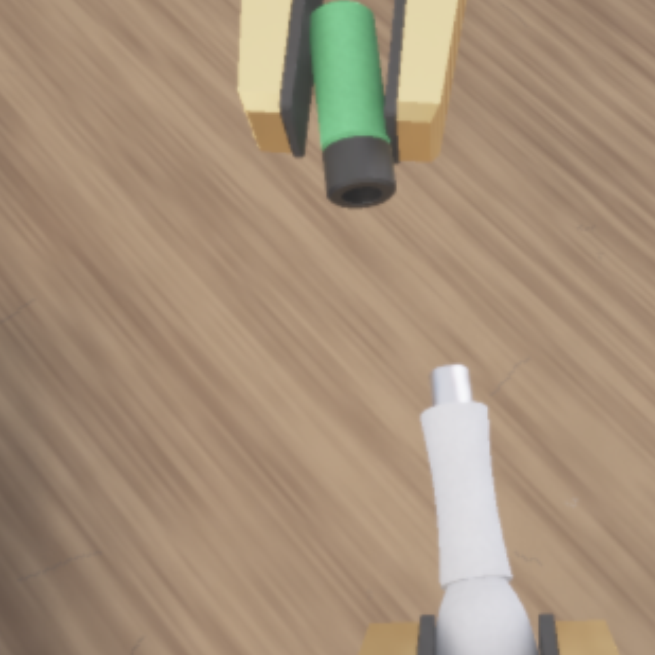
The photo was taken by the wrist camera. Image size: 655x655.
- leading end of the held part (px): (448, 372)
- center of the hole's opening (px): (362, 195)
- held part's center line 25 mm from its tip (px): (479, 609)
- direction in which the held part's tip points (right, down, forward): [-0.12, -0.90, 0.43]
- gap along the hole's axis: 22 mm
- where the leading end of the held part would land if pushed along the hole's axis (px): (422, 185)
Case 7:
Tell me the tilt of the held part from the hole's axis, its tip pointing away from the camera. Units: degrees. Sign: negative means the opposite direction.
+7
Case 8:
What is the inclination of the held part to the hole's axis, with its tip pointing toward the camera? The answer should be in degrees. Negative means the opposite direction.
-7
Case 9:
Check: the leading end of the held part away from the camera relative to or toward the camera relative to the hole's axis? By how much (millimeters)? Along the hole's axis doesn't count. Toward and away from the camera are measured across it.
toward, 1 mm
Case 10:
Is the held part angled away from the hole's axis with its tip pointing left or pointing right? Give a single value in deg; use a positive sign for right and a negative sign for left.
+1
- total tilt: 7°
